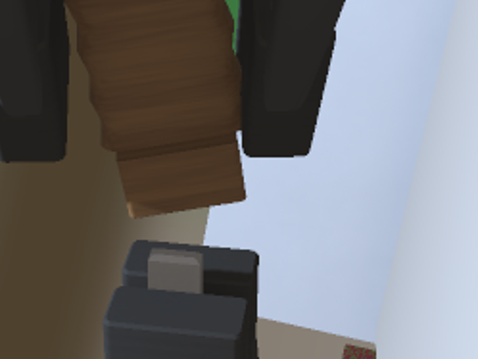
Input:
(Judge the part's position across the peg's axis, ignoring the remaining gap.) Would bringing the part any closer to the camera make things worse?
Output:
No

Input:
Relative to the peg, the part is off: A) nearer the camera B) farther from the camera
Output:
B

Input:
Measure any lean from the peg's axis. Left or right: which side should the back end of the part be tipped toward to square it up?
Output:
Right

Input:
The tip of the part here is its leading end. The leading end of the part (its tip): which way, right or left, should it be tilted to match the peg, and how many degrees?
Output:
Left, 9°

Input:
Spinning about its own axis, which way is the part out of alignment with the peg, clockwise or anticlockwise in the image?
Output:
It's out anticlockwise.

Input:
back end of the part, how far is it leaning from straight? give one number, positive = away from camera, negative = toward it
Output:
-7°

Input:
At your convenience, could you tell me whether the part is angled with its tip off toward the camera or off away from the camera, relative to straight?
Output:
Away

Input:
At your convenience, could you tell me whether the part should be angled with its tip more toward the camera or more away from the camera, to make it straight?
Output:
Toward

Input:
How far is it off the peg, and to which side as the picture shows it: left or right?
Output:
1.7 mm to the right

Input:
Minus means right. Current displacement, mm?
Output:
-1.7 mm

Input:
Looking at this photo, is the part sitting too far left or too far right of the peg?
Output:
It's sitting too far right.
